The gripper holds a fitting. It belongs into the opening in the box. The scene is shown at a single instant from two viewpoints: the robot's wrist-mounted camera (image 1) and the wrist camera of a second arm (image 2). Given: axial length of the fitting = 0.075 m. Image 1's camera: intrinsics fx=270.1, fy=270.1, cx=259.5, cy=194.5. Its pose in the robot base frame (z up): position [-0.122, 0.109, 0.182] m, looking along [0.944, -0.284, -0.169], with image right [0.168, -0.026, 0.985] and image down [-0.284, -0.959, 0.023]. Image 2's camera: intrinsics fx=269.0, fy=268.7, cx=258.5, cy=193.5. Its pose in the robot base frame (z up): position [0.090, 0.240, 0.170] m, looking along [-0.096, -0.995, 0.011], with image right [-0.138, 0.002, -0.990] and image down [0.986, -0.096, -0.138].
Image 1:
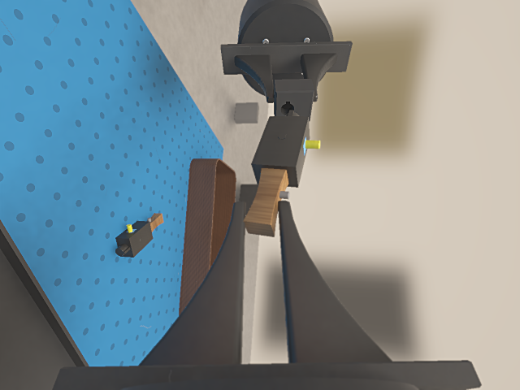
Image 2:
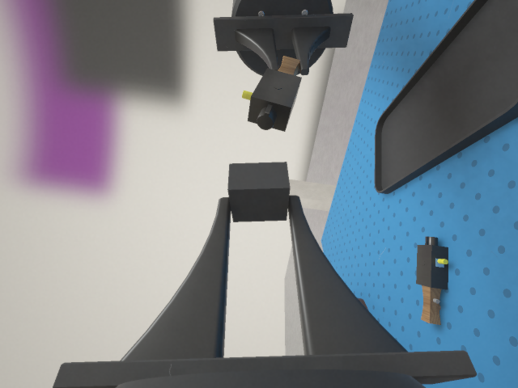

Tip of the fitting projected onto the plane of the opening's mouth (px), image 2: x=267, y=161
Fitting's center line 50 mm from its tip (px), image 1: x=272, y=184
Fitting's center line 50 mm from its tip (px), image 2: x=283, y=80
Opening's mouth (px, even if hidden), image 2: x=267, y=180
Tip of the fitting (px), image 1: x=292, y=118
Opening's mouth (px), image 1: x=287, y=109
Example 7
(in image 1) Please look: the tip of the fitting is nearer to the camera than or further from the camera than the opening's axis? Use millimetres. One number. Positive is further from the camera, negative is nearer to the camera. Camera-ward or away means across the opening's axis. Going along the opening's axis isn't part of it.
-12.2
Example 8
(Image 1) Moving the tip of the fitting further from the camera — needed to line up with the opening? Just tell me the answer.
Yes
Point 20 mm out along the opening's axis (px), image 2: x=265, y=152
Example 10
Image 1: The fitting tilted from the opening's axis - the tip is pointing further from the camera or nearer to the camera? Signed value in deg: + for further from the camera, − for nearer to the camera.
-1
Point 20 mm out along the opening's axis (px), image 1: x=289, y=127
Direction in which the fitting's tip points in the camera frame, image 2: [-0.25, 0.71, -0.66]
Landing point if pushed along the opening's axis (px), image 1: x=288, y=92
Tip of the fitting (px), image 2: x=264, y=122
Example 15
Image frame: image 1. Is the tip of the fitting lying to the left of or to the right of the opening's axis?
Right
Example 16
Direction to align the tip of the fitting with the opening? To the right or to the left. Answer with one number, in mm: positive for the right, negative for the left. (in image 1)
-2.4
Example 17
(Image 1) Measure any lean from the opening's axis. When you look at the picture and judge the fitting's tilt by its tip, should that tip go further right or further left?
The tip should go further left.
